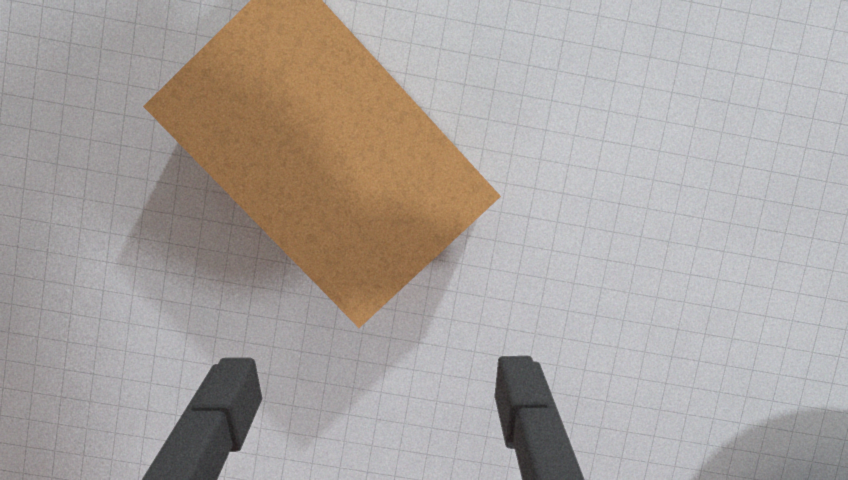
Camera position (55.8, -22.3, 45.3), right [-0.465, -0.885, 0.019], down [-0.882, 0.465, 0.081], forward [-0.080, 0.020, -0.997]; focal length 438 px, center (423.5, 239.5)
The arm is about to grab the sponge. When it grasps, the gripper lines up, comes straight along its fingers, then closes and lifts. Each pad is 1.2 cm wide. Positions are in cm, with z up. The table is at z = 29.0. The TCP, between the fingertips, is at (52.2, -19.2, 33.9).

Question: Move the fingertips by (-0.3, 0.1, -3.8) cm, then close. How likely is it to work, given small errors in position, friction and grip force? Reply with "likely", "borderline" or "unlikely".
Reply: unlikely

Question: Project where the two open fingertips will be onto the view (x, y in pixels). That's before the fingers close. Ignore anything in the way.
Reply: (299, 344) and (478, 343)
